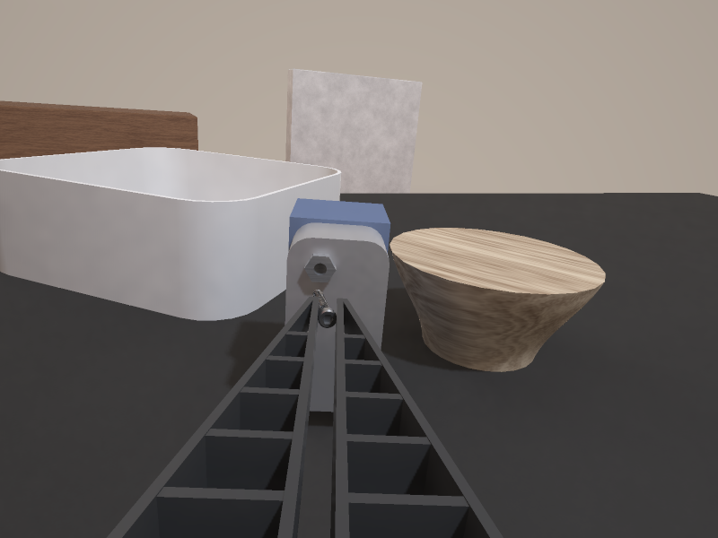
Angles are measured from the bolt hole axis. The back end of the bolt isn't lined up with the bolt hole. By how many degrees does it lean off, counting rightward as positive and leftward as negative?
+8°
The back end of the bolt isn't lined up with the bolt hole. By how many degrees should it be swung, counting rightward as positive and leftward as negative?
-8°
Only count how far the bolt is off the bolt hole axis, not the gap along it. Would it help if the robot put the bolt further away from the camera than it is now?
No
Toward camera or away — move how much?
1 mm toward the camera.
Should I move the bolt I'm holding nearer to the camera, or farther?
I should move it nearer.
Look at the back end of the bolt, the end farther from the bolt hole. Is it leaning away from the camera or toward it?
Toward it
